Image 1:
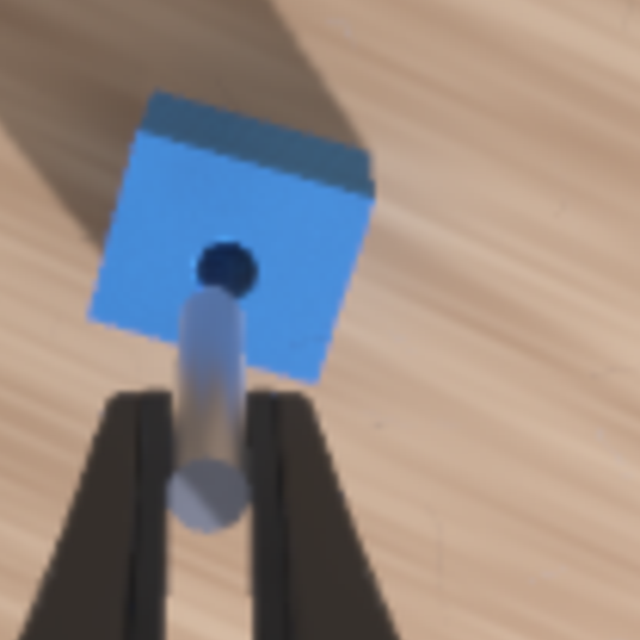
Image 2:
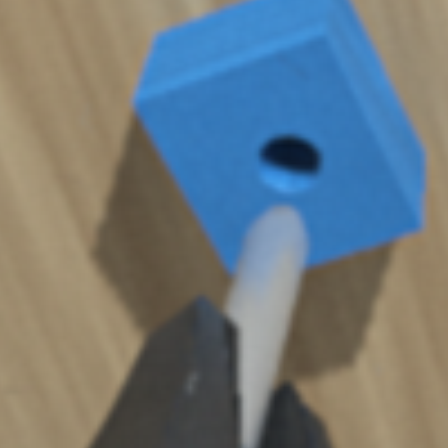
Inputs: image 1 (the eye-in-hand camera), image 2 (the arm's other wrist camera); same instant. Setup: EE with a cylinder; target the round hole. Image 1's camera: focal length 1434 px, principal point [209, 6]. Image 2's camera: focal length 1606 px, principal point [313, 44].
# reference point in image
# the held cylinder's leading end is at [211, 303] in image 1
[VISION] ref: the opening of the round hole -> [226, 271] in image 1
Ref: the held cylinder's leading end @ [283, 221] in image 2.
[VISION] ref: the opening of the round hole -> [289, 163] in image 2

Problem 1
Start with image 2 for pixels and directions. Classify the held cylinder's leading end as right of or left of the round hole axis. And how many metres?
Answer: 0.000 m
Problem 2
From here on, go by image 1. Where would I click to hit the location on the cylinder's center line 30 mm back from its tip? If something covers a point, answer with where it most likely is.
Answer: [209, 458]
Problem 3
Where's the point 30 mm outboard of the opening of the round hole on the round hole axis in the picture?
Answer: [204, 415]
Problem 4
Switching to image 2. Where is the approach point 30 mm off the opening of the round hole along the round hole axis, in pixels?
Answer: [259, 347]
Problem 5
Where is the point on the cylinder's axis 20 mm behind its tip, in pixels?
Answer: [248, 343]
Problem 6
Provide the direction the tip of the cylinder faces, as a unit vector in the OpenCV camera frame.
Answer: [0.14, -0.45, 0.88]
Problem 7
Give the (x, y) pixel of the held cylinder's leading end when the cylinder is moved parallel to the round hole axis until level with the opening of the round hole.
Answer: [291, 171]
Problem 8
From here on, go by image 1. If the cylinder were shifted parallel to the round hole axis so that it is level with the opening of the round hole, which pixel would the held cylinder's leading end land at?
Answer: [218, 266]
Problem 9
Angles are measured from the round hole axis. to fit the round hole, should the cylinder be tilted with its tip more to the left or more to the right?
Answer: right
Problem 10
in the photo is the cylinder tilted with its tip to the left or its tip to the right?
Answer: left
